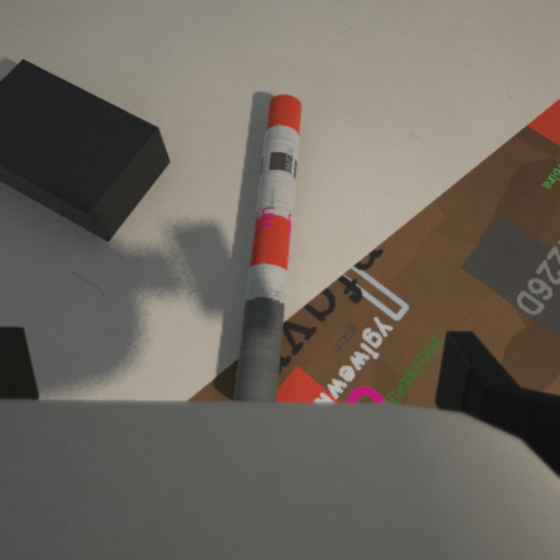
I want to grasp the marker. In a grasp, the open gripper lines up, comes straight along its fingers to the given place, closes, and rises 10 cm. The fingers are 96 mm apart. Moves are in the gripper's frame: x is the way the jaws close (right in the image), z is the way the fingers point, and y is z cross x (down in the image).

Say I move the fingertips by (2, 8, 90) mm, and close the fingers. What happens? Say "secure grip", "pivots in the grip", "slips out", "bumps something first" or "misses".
secure grip
